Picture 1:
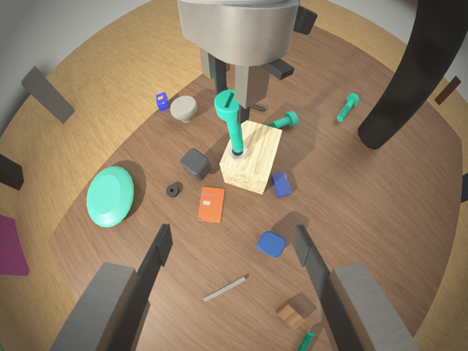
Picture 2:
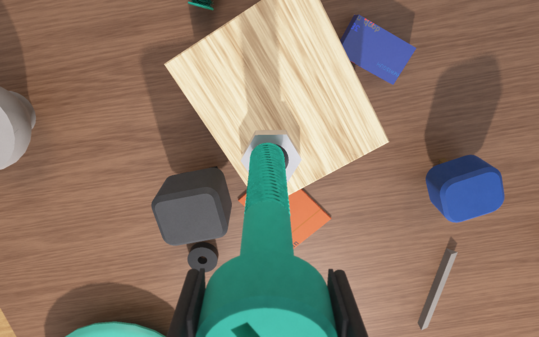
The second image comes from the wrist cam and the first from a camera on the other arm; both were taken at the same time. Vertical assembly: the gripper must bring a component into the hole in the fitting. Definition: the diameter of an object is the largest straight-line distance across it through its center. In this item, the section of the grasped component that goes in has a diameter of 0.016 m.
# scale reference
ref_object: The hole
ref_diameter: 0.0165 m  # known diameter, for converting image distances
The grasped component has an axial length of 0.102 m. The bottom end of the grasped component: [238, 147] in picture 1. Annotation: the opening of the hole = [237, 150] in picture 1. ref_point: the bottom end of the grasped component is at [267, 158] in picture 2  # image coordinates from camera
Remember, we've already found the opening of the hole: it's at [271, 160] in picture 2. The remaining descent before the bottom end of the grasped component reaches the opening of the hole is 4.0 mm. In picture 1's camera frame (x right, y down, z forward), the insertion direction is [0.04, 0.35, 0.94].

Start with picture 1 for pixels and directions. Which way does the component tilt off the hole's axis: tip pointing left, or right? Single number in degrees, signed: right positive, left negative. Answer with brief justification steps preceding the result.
Tip at [238, 147]
50 mm back along its center line: [234, 128]
If it were straight, that would be at [237, 127]
The difference has a component of 2.3 px left
At about 0.85 px/mm, that's 2.3 / 0.85 = 2.7 mm
Its back end leans asin(2.7 / 50) = 3° that way, so its tip points right
=> 3
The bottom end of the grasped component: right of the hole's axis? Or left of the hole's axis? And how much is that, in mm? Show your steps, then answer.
Tip at [238, 147], hole at [237, 150]
Gap along the axis ≈ 4.0 mm
Pushed straight in, it lands at [238, 148]
Its miss has a component of 0.7 px right
Scale that way ≈ 0.71 px/mm
Offset = 0.7 / 0.71 = 1.0 mm
=> right, 1.0 mm
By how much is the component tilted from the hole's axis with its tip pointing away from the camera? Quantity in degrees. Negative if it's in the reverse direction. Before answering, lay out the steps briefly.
Tip at [238, 147]
50 mm back along its center line: [234, 128]
If it were straight, that would be at [237, 127]
The difference has a component of 1.1 px toward the camera
At about 0.7 px/mm, that's 1.1 / 0.7 = 1.6 mm
Its back end leans asin(1.6 / 50) = 2° that way, so its tip points away from the camera
=> 2
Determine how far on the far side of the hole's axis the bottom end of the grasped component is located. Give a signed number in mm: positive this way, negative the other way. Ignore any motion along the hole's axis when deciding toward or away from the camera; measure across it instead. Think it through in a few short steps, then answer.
Picture 1: tip at [238, 147], hole at [237, 150]
Picture 2: tip at [267, 158], hole at [271, 160]
Let g be the gap along the axis, d the offset away from picture 1's camera, and s the offset to the right in picture 1
s ≈ 0.9 mm
In picture 1 it looks 4.5 mm out along the axis: 0.47 g + 0.88 d = 4.5
In picture 2 it looks -1.1 mm out along the axis: 0.35 g - 0.6 d - 0.72 s = -1.1
Solving: g = 3.9 mm, d = 3.0 mm
=> 3.0
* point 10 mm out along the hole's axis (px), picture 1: [237, 147]
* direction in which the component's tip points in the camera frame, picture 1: [0.09, 0.32, 0.94]
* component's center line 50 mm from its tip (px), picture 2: [267, 218]
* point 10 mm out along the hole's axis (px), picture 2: [271, 168]
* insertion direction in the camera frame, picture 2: [-0.01, -0.38, 0.93]
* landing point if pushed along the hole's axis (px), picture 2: [267, 155]
